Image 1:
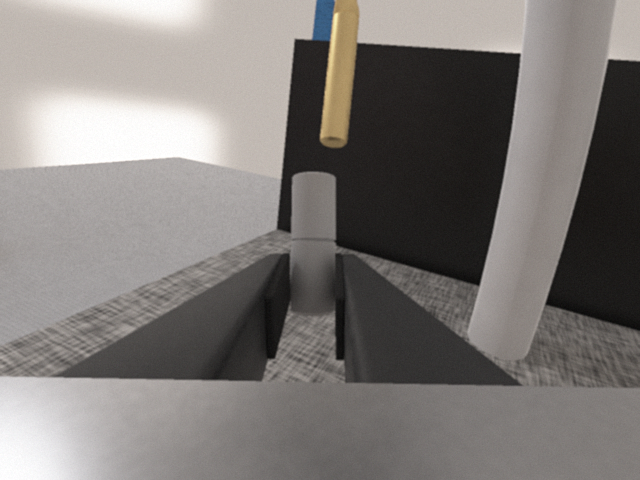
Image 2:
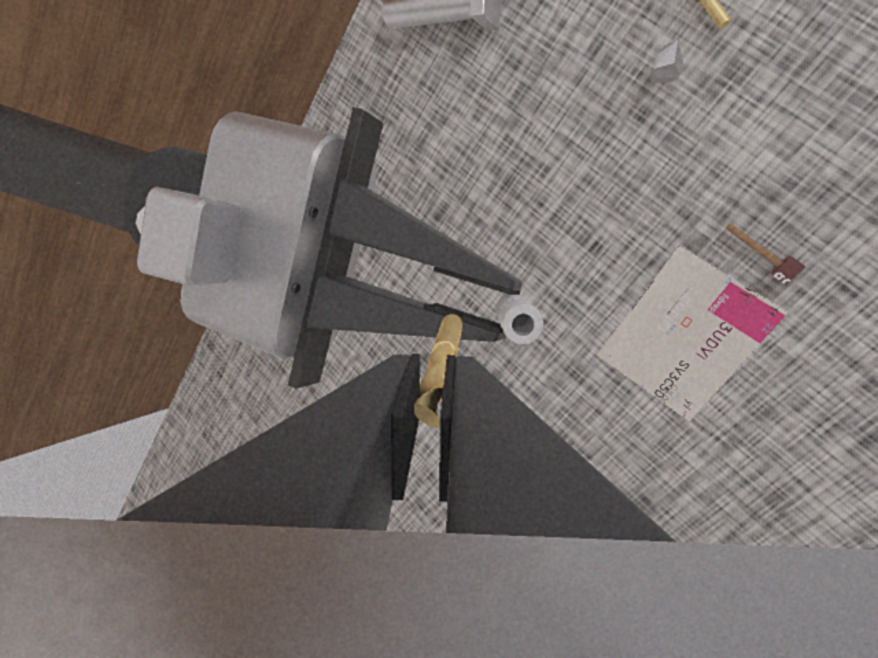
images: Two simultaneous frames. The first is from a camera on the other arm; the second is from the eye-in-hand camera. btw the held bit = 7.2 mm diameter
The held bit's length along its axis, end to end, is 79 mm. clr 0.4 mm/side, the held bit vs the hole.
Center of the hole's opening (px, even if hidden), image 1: (314, 177)
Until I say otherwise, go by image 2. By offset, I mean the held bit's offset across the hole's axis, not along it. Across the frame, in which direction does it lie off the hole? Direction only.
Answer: left
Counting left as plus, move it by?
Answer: -24.9 mm
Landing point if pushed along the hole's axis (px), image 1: (333, 154)
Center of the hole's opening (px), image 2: (523, 324)
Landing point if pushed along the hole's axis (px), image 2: (452, 322)
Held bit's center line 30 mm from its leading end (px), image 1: (344, 36)
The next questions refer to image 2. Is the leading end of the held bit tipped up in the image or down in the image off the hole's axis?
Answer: Up
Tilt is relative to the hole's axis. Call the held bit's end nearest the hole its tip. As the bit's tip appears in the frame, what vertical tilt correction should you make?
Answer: Tip tilted down
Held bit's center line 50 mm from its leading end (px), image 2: (439, 370)
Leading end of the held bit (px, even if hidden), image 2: (452, 324)
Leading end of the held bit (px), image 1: (333, 144)
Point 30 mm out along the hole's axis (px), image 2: (534, 340)
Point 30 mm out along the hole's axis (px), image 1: (314, 90)
